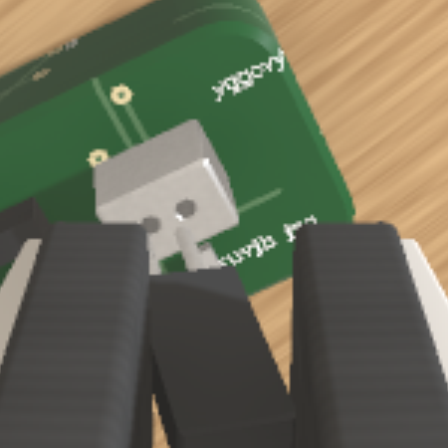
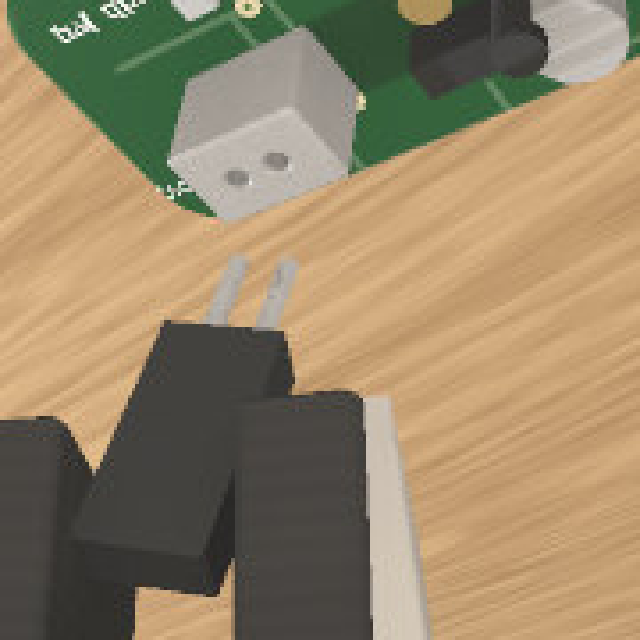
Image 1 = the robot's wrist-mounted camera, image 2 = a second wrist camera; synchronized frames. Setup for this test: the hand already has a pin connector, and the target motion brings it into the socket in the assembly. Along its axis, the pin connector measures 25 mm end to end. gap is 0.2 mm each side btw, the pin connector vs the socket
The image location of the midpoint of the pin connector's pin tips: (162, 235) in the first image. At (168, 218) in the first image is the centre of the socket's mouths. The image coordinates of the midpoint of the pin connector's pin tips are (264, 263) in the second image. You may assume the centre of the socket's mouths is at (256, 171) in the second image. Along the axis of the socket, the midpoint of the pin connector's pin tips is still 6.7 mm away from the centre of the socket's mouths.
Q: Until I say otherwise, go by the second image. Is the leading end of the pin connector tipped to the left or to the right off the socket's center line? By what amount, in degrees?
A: 8.3 deg right
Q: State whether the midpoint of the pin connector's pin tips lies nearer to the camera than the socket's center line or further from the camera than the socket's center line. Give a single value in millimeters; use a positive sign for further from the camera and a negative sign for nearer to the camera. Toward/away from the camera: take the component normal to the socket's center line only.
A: 1.7
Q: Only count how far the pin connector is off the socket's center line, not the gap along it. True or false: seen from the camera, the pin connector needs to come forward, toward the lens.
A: True
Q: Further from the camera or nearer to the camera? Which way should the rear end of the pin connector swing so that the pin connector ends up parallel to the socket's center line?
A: Further
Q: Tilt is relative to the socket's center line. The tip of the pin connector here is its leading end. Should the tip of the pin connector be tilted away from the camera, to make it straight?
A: No
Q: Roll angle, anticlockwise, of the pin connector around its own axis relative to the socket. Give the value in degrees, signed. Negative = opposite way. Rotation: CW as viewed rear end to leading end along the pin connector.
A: -25.2
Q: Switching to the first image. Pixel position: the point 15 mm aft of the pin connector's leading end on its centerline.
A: (202, 350)
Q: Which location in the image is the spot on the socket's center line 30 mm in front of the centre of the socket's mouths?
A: (203, 431)
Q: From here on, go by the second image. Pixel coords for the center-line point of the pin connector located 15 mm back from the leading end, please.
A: (197, 430)
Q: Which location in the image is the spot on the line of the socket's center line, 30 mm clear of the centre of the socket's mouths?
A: (185, 545)
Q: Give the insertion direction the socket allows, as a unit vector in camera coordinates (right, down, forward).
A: [0.17, -0.67, 0.72]
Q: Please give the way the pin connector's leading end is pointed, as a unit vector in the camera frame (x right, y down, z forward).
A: [0.31, -0.59, 0.74]
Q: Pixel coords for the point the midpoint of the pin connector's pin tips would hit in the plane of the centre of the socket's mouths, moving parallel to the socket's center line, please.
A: (276, 192)
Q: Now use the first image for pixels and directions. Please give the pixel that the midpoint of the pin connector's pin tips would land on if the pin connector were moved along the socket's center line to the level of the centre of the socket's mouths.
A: (156, 197)
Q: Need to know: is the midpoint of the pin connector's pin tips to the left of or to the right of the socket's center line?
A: Left
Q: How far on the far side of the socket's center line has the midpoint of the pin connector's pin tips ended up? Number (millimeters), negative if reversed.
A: -2.2
